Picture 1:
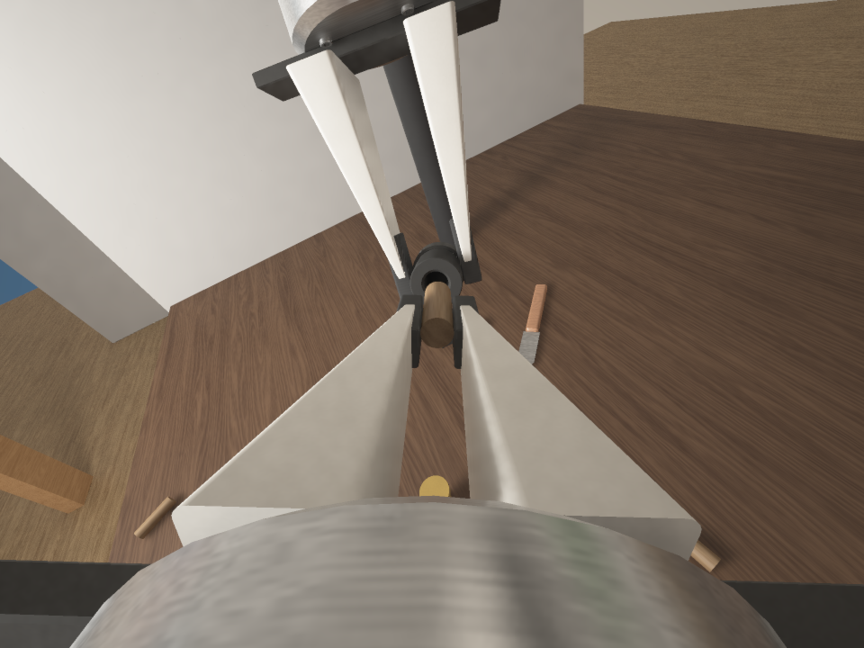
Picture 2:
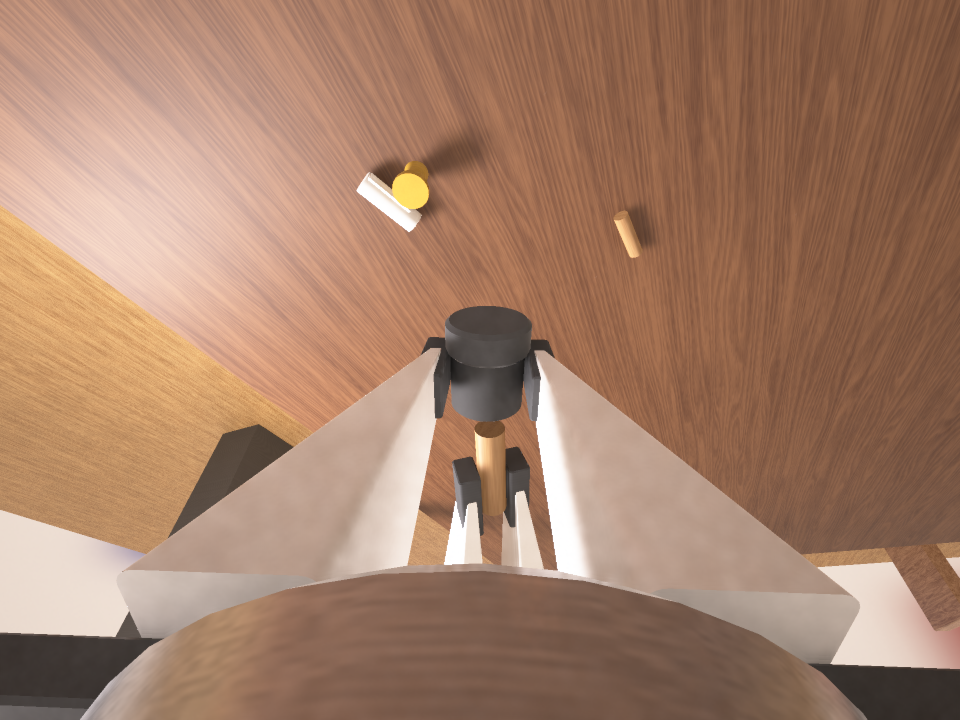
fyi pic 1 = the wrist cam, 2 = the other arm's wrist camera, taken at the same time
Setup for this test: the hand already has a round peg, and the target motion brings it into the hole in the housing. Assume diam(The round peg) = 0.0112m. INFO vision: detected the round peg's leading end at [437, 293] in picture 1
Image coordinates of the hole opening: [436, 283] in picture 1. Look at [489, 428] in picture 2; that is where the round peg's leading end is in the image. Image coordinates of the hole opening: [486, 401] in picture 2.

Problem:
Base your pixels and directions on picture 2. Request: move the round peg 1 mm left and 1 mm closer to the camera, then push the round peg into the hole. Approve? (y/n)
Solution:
No. Tilt the round peg's back end 3.2° left, pivoting on its tip. Then make that move, and guide it straight in.
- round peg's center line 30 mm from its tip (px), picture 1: [437, 321]
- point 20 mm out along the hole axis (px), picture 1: [432, 298]
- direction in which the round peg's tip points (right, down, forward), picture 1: [0.02, -0.40, 0.91]
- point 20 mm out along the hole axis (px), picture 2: [485, 446]
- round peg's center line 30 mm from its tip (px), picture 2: [492, 487]
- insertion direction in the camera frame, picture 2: [0.01, -0.89, -0.46]
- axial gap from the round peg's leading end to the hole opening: 12 mm
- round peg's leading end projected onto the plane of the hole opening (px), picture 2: [490, 400]
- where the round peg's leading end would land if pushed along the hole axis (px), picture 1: [439, 285]
